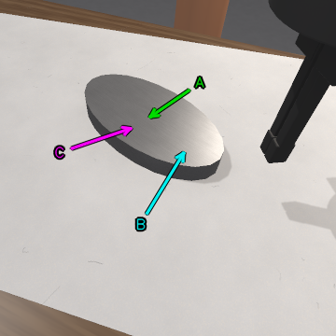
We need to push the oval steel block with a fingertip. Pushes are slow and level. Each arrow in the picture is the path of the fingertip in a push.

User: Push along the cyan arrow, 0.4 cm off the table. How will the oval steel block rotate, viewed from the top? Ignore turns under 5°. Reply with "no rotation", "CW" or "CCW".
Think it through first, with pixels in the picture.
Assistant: The push goes from (146, 213) to (183, 153).
In the picture, it goes mostly up.
The center of mass is at (148, 121). Projected to the push's height, it's at (147, 125).
The push's line passes right of the center of mass.
Pushing up, right of the center of mass, turns it counterclockwise.
Answer: CCW
